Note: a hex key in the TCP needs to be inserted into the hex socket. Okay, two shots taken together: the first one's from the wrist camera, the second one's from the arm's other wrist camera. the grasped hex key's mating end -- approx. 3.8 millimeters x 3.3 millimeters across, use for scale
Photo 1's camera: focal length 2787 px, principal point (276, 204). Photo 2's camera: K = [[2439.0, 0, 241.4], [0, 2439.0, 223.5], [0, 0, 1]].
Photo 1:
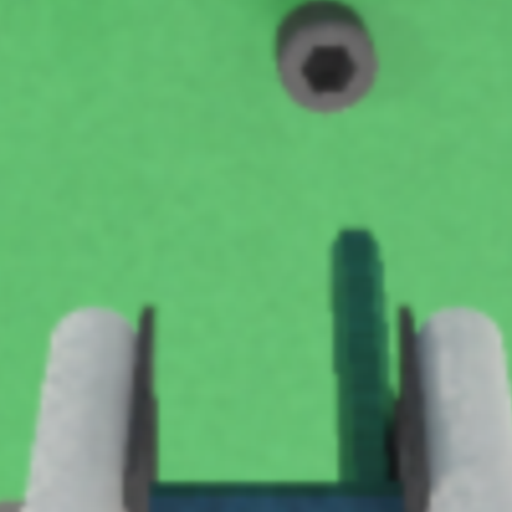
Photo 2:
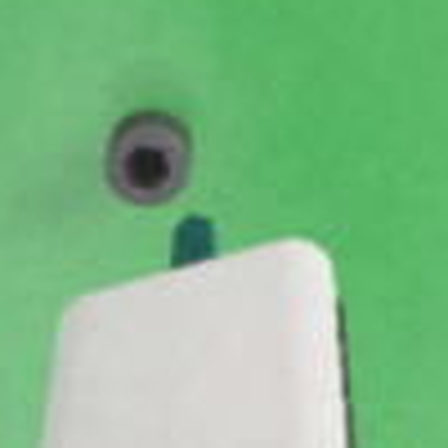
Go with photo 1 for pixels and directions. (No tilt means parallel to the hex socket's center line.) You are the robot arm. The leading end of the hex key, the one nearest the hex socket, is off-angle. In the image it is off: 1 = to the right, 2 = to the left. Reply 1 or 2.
1

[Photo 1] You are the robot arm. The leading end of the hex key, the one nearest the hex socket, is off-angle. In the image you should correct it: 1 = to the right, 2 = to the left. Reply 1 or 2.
2

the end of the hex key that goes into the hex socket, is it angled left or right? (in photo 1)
right

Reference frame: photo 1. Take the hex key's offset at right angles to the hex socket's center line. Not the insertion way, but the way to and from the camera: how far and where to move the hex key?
5 mm closer to the camera

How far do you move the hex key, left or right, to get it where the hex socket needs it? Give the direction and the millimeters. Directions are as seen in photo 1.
2 mm right

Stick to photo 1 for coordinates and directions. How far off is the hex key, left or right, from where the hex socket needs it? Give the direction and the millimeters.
2 mm left

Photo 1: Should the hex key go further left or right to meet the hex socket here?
right
